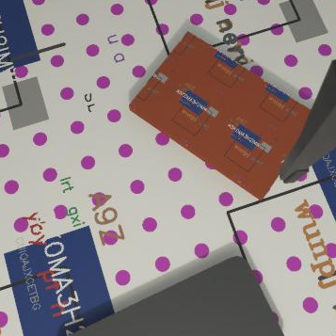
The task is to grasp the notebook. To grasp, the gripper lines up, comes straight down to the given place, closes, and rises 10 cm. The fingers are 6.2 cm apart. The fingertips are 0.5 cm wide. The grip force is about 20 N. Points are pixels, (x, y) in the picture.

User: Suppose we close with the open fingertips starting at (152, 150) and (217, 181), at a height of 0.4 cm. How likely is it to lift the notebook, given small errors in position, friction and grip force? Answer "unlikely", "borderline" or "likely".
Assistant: unlikely
